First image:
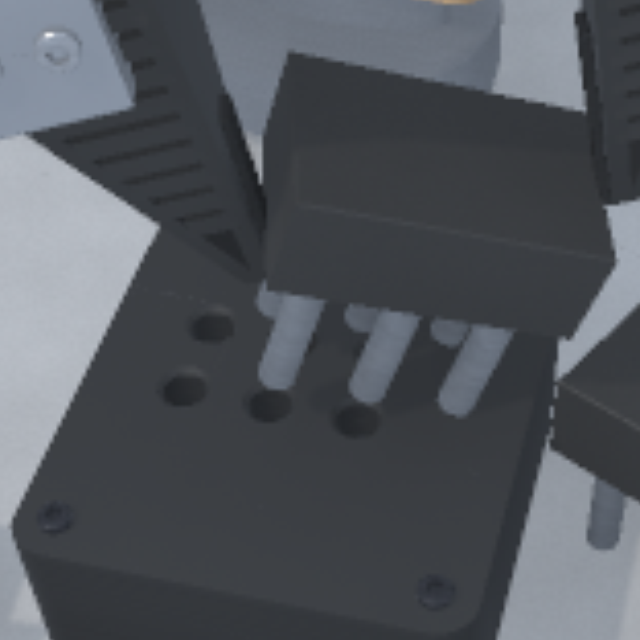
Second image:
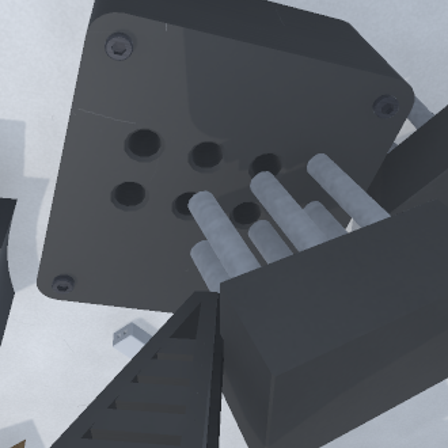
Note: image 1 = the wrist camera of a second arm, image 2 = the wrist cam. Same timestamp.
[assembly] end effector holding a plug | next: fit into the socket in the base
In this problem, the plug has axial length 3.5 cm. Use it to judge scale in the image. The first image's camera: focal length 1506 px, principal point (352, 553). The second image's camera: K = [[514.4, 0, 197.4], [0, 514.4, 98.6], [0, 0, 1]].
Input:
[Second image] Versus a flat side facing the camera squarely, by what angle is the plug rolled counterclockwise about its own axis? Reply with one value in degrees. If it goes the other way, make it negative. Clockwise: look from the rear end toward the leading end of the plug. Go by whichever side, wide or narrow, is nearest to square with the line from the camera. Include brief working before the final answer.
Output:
Across its leading end, its midline runs from (192, 229) to (321, 185)
Square to the camera, that would run from (202, 251) to (317, 161)
So it's rolled about 29° clockwise
Answer: -29
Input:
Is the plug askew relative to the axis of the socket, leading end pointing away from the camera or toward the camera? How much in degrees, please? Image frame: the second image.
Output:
toward, 6°
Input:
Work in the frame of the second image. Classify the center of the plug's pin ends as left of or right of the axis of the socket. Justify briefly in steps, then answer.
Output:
Leading end at (260, 206), socket at (198, 182)
Gap along the axis ≈ 5.0 mm
Pushed straight in, it lands at (255, 189)
Its miss has a component of 53.4 px right
Scale that way ≈ 5.18 px/mm
Offset = 53.4 / 5.18 = 10.3 mm
Answer: right
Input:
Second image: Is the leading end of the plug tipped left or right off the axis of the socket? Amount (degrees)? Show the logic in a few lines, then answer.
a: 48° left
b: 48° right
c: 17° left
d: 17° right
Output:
Leading end at (260, 206)
30 mm back along its center line: (365, 343)
If it were straight, that would be at (303, 353)
The difference has a component of 65.4 px right
At about 7.24 px/mm, that's 65.4 / 7.24 = 9.0 mm
Its rear end leans asin(9.0 / 30) = 17° that way, so its leading end points left
Answer: c
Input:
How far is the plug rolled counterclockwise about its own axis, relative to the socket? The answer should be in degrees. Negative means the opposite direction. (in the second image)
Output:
18
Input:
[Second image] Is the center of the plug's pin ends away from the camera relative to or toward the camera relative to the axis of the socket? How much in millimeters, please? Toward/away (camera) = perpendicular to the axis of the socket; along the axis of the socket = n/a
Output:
away, 4.6 mm
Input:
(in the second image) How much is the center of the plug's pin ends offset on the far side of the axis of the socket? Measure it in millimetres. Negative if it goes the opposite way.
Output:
4.6
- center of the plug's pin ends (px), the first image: (364, 353)
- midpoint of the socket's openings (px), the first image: (283, 369)
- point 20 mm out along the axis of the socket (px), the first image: (270, 257)
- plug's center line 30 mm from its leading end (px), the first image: (438, 183)
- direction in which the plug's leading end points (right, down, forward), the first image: [-0.28, 0.55, 0.79]
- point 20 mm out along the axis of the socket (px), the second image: (210, 262)
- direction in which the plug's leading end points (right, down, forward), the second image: [-0.40, -0.48, 0.78]
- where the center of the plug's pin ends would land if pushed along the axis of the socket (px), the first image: (365, 379)
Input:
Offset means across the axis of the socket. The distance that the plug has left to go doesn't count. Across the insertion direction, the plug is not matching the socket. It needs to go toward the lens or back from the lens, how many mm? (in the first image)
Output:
Back from the lens, 3.0 mm.
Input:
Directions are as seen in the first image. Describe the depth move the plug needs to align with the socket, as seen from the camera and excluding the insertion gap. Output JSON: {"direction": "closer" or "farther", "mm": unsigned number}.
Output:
{"direction": "farther", "mm": 3.0}
